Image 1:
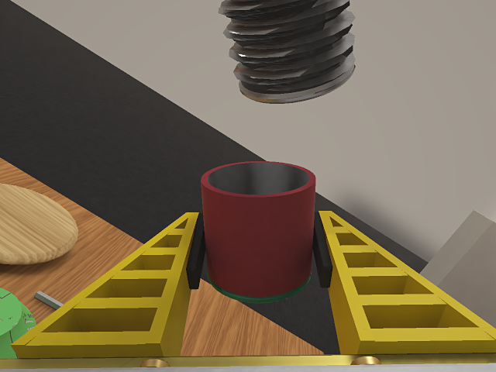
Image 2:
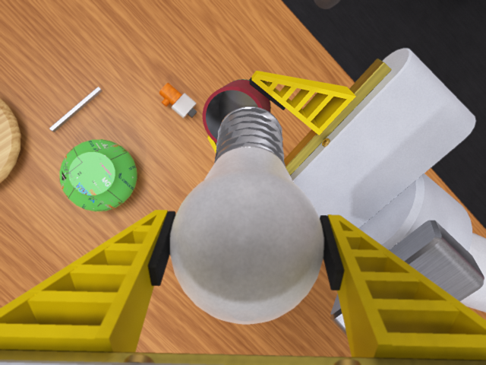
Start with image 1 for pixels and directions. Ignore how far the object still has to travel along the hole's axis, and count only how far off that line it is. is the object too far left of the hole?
no
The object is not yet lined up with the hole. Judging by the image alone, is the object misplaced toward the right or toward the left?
Toward the right
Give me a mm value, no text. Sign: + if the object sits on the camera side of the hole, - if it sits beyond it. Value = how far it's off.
8.8
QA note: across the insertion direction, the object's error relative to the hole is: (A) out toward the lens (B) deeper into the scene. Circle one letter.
A
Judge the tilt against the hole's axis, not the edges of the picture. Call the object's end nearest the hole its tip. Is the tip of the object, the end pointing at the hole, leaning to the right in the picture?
Yes
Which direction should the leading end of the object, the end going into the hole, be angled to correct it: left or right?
left
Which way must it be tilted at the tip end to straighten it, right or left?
left
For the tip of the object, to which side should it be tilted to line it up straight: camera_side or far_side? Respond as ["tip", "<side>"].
["tip", "camera_side"]
